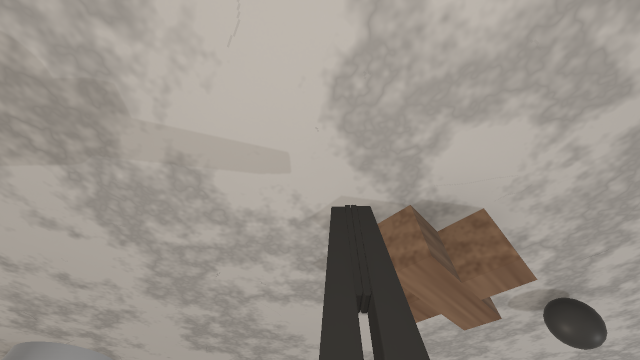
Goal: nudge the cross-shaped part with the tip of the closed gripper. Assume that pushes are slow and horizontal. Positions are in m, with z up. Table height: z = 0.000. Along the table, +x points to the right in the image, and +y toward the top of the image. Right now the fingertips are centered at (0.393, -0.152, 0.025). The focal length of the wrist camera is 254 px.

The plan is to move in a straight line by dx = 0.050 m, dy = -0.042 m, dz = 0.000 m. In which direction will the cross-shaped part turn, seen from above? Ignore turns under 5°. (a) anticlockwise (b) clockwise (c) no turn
b
